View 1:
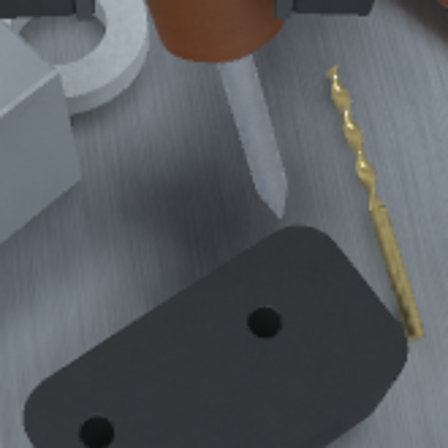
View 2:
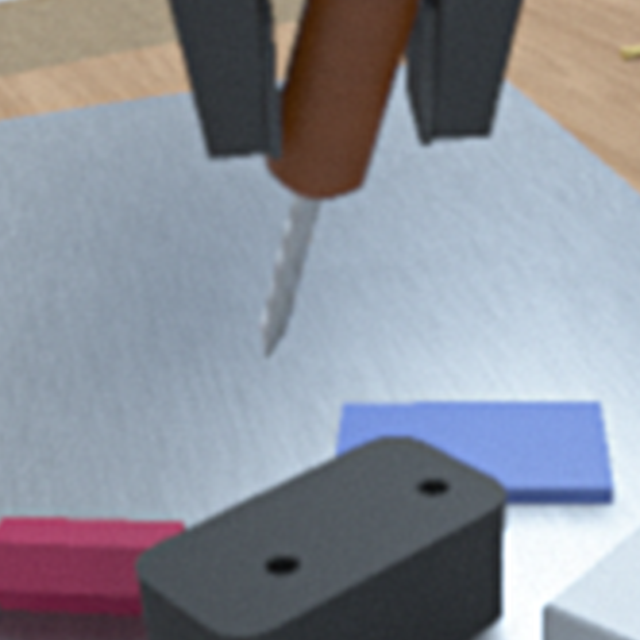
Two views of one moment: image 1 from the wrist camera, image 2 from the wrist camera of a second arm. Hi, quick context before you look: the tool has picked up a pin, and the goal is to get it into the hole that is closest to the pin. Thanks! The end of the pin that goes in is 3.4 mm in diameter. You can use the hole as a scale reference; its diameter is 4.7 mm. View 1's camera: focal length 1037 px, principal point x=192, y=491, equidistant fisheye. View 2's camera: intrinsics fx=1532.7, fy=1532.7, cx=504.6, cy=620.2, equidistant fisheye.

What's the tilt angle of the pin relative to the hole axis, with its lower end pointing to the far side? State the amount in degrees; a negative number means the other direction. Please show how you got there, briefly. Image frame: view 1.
Lower end at x=280, y=216
20 mm back along its center line: x=243, y=90
If it were straight, that would be at x=297, y=129
The difference has a component of 34.9 px to the far side
At about 8.69 px/mm, that's 34.9 / 8.69 = 4.0 mm
Its top leans asin(4.0 / 20) = 12° that way, so its lower end points to the near side
Answer: -12
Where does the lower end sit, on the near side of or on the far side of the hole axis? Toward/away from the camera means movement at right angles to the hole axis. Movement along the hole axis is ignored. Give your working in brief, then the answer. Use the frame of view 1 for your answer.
View 1: lower end at x=280, y=216, hole at x=265, y=321
View 2: lower end at x=266, y=357, hole at x=282, y=565
Let g be the gap along the axis, d the offset away from view 1's camera, and s the offset to the right in view 1
s ≈ -0.7 mm
In view 1 it looks 12.1 mm out along the axis: 0.34 g + 0.94 d + 0.01 s = 12.1
In view 2 it looks 26.0 mm out along the axis: 0.83 g - 0.55 d + 0.11 s = 26.0
Solving: g = 32.2 mm, d = 1.2 mm
Answer: far side
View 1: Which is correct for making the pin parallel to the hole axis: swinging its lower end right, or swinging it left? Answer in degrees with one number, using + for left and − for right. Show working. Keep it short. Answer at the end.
Lower end at x=280, y=216
20 mm back along its center line: x=243, y=90
If it were straight, that would be at x=297, y=129
The difference has a component of 61.2 px left
At about 10.45 px/mm, that's 61.2 / 10.45 = 5.9 mm
Its top leans asin(5.9 / 20) = 17° that way, so its lower end points right
Answer: 17
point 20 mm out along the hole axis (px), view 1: x=276, y=269
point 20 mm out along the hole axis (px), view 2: x=269, y=438
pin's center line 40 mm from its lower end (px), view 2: x=336, y=88
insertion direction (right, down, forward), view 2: [0.00, 0.80, 0.60]
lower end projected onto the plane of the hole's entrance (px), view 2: x=286, y=570
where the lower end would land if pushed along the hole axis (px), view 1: x=261, y=312
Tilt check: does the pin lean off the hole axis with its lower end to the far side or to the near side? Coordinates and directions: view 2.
far side
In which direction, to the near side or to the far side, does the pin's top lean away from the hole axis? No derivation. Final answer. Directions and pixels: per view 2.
near side
